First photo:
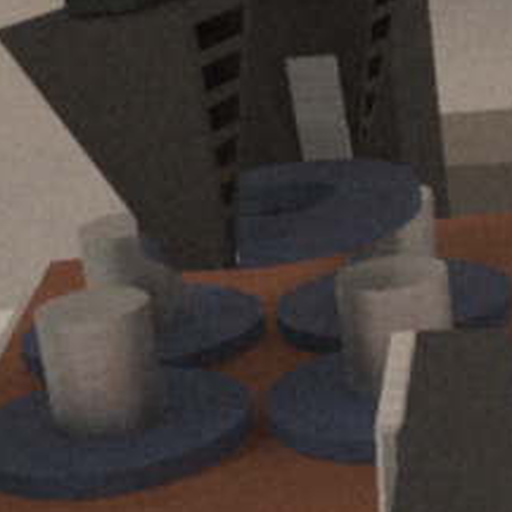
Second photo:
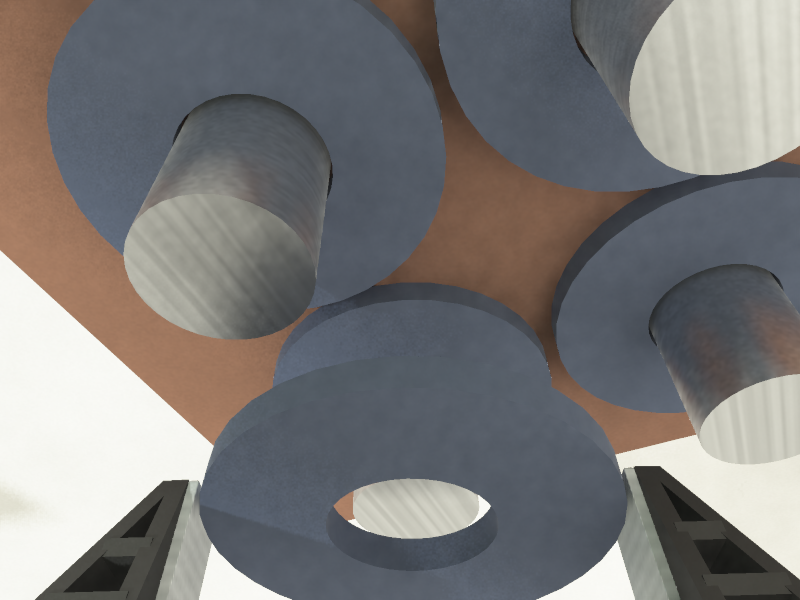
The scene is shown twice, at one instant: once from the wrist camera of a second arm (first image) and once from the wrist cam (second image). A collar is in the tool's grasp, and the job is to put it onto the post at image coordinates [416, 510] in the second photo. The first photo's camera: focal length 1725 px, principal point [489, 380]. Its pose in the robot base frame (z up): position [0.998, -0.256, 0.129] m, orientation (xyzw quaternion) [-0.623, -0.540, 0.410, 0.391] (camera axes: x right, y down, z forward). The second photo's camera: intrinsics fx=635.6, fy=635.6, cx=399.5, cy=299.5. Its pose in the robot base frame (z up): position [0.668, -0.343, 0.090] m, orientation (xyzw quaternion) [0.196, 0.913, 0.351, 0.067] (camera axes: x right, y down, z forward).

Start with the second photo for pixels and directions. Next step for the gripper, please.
Shift the collar 0.5 mm right and 19.6 mm farther from the camera. Then slide it straight on.

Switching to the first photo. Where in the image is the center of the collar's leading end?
[282, 223]

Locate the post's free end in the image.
[390, 272]

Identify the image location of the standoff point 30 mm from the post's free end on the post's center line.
[371, 105]

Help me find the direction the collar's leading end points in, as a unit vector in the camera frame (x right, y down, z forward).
[0.12, 0.92, 0.37]

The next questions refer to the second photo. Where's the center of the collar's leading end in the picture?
[411, 495]

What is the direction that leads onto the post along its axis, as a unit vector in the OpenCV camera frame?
[-0.02, -0.67, 0.74]

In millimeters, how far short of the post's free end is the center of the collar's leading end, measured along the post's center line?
9.1 mm

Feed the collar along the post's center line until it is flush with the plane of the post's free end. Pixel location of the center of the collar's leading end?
[409, 436]

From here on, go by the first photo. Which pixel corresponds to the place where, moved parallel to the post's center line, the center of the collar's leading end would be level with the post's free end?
[289, 272]

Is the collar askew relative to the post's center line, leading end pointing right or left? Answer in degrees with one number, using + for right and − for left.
2

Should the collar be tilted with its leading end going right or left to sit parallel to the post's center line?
Left
